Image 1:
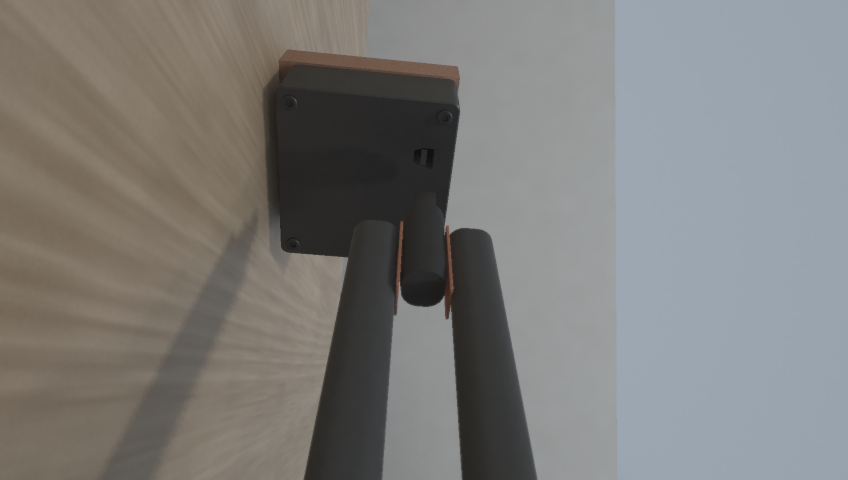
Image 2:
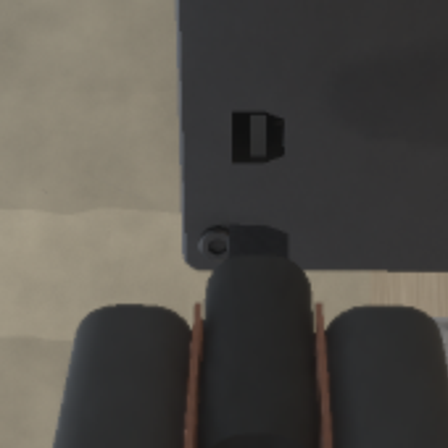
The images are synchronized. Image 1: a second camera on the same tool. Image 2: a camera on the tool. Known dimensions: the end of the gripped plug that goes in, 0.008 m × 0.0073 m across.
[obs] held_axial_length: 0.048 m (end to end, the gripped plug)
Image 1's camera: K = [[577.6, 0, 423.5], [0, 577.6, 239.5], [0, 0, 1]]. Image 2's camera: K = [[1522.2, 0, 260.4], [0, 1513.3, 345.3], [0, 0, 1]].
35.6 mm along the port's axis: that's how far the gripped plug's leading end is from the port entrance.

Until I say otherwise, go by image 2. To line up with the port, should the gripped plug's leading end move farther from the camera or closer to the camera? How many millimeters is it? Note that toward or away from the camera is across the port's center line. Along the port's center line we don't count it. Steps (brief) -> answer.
Image 2: tip at [258, 251], port at [258, 137]
Image 1: tip at [423, 202], port at [423, 158]
Let g be the gap along the axis, d the offset away from image 2's camera, and s the offset to the right in image 2
s ≈ 0.0 mm
In image 2 it looks 14.4 mm out along the axis: 0.41 g + 0.91 d = 14.4
In image 1 it looks 14.4 mm out along the axis: 0.4 g - 0.91 d - 0.08 s = 14.4
Solving: g = 35.6 mm, d = -0.2 mm
Answer: farther, 0.2 mm
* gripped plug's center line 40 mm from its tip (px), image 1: [423, 270]
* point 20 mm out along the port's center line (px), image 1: [423, 181]
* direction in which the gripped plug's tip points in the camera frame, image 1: [0.00, -0.53, 0.85]
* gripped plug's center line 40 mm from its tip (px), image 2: [258, 432]
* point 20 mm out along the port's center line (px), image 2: [258, 198]
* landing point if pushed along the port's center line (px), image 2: [258, 137]
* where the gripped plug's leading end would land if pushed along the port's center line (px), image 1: [423, 158]
